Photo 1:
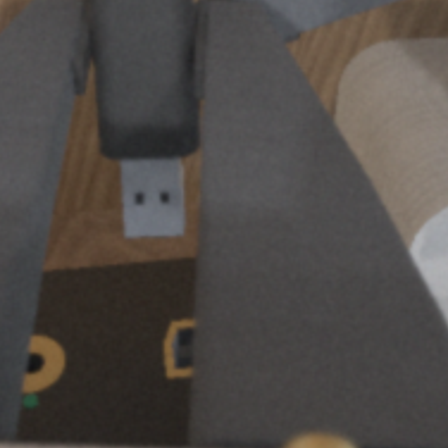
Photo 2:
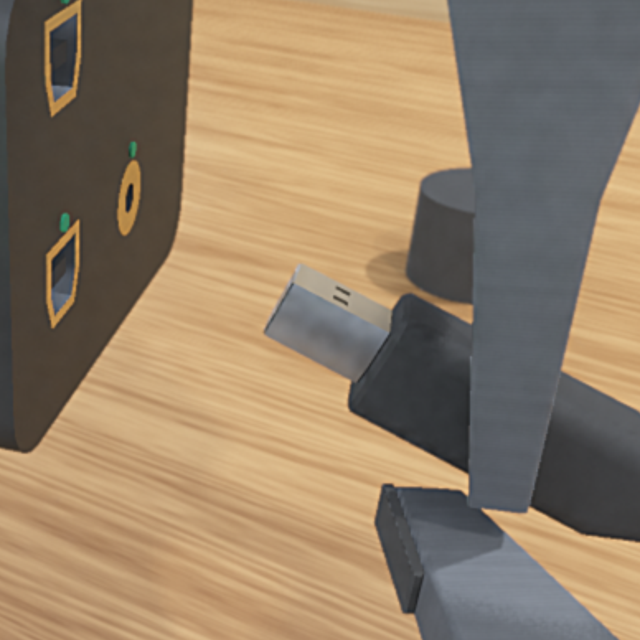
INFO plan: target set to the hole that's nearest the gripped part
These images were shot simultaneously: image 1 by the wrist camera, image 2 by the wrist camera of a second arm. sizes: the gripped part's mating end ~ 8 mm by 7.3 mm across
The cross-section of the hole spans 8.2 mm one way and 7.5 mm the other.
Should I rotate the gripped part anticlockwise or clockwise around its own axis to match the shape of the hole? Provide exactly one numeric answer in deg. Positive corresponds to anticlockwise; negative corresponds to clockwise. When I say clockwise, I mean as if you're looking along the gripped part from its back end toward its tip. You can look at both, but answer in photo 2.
8.8
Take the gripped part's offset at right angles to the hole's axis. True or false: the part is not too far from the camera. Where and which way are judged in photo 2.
False
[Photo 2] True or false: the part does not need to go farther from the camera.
True
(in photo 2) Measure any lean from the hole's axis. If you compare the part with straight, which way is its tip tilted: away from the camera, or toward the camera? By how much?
Toward the camera, 10.4 degrees
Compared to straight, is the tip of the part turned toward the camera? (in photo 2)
Yes
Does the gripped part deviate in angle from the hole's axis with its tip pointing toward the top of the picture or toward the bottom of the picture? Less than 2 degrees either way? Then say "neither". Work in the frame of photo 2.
up
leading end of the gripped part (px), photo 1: (156, 226)
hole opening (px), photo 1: (198, 346)
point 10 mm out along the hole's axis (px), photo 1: (199, 300)
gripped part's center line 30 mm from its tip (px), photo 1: (144, 19)
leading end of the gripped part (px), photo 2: (280, 299)
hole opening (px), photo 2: (63, 276)
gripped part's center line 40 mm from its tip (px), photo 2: (603, 468)
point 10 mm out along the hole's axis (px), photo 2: (147, 289)
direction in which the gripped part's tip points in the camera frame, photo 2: [-0.88, -0.48, 0.08]
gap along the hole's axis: 23.9 mm
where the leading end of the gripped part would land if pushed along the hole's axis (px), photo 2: (80, 268)
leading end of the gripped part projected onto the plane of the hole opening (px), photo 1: (159, 341)
